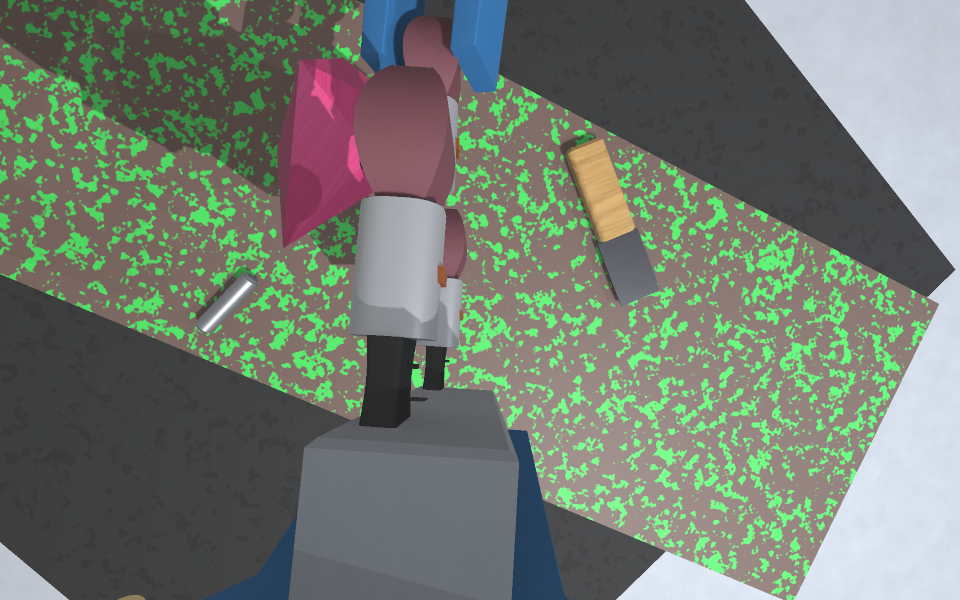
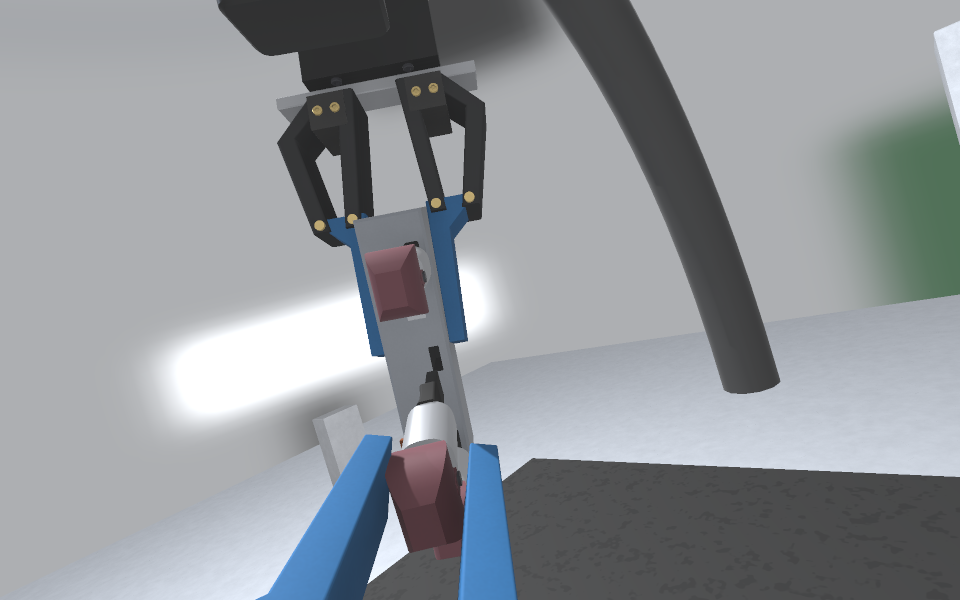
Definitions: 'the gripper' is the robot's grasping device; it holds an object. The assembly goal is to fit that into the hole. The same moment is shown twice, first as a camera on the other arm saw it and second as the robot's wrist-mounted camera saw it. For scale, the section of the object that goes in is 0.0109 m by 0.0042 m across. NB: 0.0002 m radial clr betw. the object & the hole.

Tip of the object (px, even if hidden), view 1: (422, 304)
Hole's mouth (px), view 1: (418, 399)
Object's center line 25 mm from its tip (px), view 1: (426, 214)
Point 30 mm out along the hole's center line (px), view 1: (427, 283)
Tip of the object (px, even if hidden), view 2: (435, 383)
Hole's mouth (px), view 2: (435, 358)
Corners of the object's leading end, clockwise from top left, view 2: (426, 372), (437, 369), (443, 394), (433, 397)
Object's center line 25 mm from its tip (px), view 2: (433, 413)
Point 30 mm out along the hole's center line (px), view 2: (430, 385)
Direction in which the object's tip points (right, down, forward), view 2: [-0.06, -0.23, 0.97]
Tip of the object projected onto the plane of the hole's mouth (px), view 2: (439, 362)
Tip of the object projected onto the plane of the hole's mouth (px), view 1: (414, 398)

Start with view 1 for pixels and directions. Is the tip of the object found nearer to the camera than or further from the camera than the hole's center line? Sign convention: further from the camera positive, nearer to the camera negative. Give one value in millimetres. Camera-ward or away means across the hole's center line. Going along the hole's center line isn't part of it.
2

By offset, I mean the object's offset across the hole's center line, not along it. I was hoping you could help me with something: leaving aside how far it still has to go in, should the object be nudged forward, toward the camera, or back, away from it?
forward

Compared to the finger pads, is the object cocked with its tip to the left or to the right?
Right

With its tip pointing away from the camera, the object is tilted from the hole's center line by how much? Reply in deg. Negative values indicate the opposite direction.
-2

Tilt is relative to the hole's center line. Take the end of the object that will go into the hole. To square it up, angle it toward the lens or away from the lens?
Away from the lens

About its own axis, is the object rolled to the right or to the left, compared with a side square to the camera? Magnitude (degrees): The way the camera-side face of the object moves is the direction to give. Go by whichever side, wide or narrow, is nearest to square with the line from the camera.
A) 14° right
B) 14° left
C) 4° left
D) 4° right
C

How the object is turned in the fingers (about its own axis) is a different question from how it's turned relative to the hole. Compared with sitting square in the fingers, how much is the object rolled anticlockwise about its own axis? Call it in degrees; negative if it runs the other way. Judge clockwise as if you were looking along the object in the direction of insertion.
18

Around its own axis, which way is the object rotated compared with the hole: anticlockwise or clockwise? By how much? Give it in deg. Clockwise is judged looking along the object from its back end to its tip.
3° anticlockwise

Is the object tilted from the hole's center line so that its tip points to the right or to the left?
Right

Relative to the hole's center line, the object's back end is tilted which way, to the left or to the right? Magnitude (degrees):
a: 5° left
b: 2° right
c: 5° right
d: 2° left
d

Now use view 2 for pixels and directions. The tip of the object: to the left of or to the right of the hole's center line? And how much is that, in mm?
2 mm right

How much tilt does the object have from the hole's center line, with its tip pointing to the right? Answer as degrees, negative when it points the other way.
-2
